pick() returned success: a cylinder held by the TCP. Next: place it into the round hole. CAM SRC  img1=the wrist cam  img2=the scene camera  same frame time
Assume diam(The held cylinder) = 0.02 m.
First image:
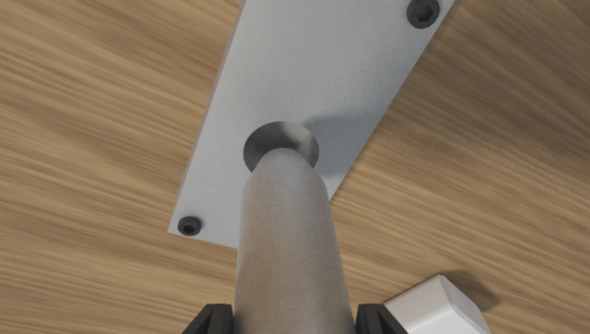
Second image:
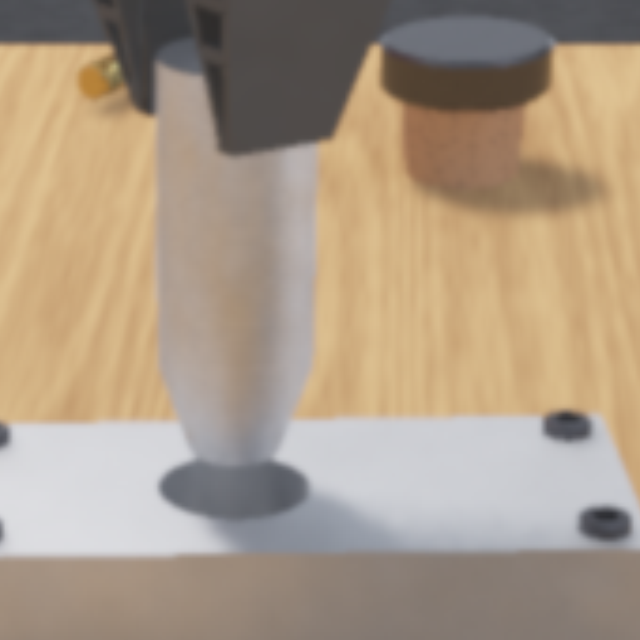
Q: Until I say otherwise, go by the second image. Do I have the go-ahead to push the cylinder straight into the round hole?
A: Yes. It's lined up and straight, so push it straight in.
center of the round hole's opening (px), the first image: [281, 154]
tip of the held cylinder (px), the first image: [282, 167]
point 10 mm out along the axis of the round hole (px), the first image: [283, 177]
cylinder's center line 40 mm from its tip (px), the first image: [292, 304]
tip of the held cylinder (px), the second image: [234, 446]
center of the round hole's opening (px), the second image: [233, 486]
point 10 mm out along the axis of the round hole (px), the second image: [234, 416]
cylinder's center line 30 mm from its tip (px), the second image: [236, 229]
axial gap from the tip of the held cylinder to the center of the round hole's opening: 5.7 mm
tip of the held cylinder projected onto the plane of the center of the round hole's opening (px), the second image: [234, 486]
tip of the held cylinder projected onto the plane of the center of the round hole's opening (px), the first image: [281, 154]
